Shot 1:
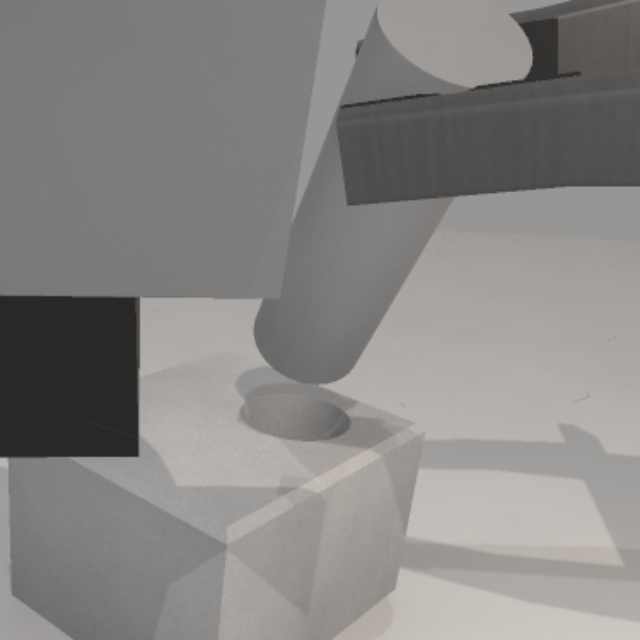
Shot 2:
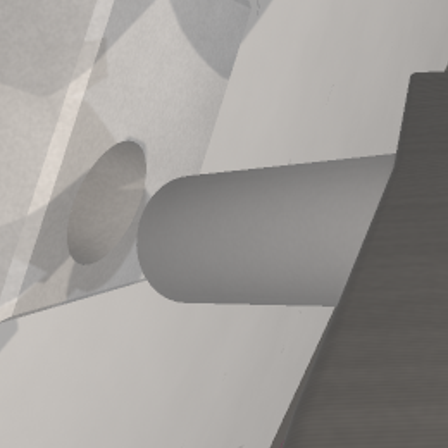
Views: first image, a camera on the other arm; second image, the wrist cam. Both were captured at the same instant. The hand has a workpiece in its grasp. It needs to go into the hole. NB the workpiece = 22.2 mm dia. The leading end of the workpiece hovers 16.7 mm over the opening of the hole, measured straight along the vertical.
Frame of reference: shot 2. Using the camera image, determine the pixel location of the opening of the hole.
(109, 202)

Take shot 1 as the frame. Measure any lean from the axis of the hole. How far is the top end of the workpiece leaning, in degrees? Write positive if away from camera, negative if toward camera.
-33°

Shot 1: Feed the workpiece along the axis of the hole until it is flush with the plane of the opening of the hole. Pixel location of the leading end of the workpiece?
(297, 413)

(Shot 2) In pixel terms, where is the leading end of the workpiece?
(191, 238)

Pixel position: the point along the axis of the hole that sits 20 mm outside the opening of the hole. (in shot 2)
(210, 235)

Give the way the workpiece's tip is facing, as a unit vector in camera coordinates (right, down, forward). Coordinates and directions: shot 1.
[-0.22, 0.51, 0.83]

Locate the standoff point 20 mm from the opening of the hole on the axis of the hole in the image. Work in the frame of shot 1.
(306, 324)

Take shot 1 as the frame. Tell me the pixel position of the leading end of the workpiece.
(307, 337)

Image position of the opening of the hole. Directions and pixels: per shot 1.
(295, 416)

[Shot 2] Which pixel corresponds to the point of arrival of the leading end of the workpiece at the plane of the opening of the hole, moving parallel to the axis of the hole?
(108, 210)

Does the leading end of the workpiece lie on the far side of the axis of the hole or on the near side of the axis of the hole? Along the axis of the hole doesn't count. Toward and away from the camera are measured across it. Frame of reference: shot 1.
Far side

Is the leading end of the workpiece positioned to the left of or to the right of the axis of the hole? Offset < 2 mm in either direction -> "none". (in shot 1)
none

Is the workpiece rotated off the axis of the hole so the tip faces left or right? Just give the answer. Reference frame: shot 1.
Left

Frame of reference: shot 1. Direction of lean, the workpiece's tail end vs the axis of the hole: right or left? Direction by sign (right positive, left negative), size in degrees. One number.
12

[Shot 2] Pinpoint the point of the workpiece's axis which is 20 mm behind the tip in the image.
(269, 234)

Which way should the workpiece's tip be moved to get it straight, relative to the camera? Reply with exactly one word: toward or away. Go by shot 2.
toward
